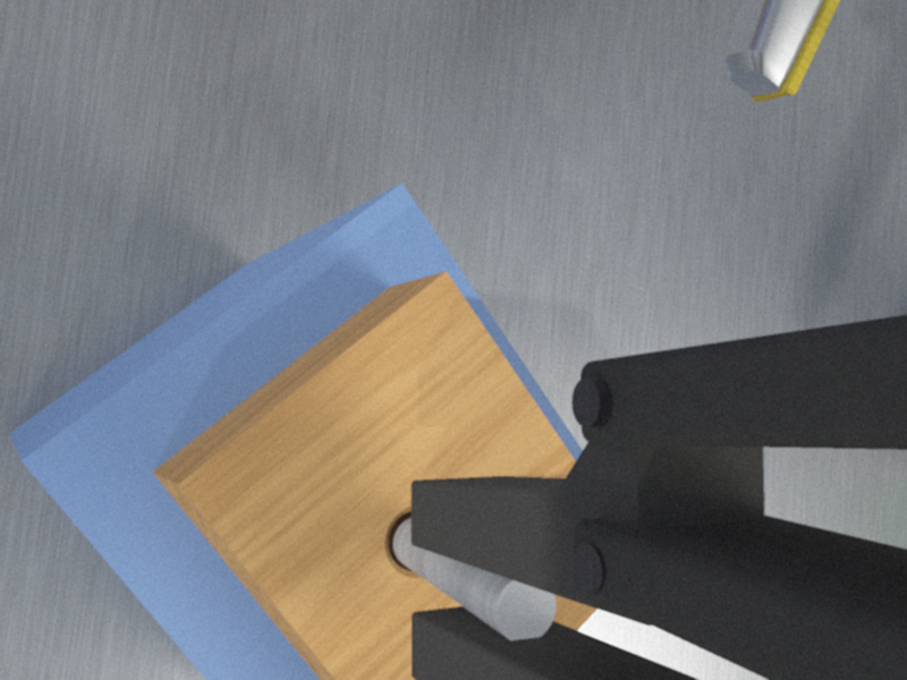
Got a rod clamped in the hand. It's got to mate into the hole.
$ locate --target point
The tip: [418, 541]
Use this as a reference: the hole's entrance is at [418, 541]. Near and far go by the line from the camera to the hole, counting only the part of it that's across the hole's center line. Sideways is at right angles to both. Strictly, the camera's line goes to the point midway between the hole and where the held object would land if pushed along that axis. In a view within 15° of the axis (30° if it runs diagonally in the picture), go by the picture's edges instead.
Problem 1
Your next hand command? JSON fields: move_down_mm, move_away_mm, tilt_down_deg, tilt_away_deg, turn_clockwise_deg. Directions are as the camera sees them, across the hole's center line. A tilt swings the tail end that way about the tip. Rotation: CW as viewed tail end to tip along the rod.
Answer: {"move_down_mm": -0.1, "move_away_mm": 0.3, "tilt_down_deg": -5, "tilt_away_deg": 1, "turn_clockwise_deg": 0}

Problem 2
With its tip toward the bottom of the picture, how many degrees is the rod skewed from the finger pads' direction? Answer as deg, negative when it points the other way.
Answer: -4

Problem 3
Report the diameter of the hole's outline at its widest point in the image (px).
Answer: 62 px

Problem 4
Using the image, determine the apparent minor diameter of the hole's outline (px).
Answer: 55 px

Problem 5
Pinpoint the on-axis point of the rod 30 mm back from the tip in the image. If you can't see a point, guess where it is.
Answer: [499, 592]

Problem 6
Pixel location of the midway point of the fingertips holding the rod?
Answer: [460, 574]

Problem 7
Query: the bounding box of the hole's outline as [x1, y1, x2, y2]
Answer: [390, 510, 445, 572]

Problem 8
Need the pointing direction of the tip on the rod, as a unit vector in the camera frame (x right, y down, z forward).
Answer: [-0.38, -0.02, 0.92]

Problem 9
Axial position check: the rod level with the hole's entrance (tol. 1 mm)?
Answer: yes

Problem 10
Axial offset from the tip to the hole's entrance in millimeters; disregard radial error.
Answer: 0.5 mm

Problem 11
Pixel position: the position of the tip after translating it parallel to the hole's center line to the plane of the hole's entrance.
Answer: [416, 541]

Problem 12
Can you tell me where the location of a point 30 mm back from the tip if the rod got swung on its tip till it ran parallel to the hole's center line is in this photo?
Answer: [511, 573]

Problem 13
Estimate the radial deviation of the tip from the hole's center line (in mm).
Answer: 0.3 mm
